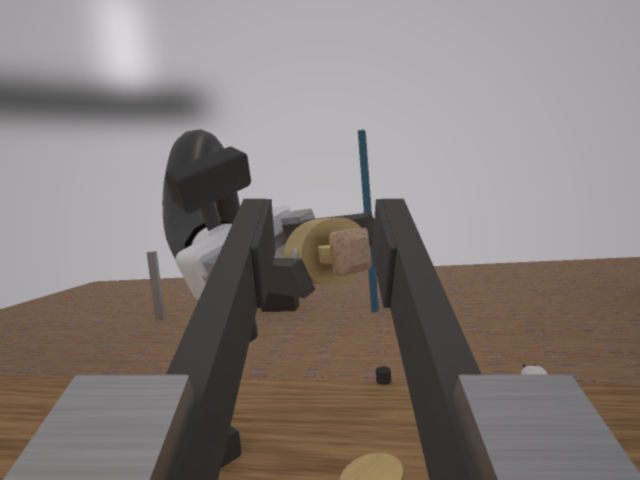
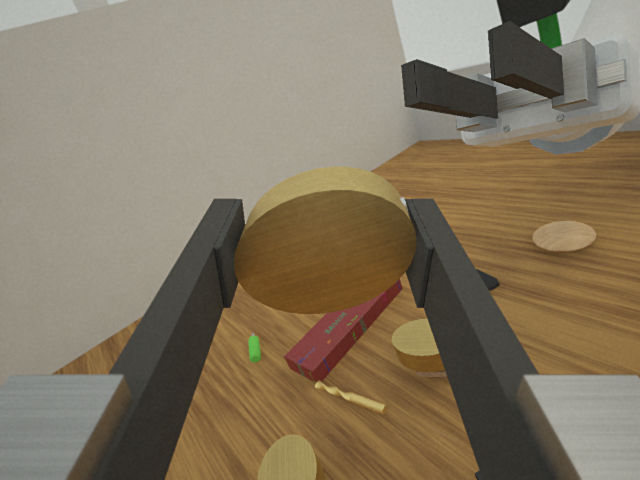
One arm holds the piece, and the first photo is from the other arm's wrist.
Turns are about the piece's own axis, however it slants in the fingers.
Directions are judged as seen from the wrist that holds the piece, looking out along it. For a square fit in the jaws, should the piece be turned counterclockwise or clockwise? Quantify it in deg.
clockwise, 19.4°
